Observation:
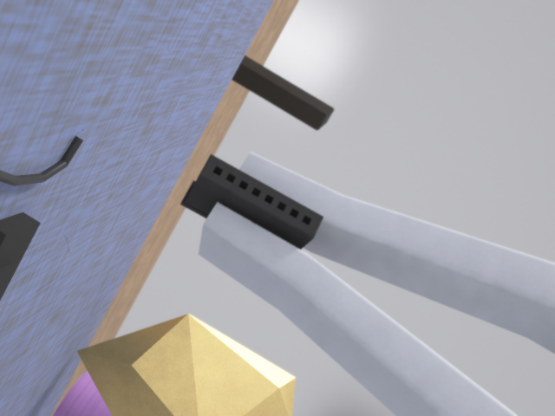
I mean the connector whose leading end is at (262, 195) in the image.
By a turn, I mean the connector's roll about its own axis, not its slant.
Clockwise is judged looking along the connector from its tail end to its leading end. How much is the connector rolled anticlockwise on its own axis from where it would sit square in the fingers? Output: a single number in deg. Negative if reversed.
-4

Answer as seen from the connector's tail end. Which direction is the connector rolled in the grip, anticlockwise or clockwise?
clockwise

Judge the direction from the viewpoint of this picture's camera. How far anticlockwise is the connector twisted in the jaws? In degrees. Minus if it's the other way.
4
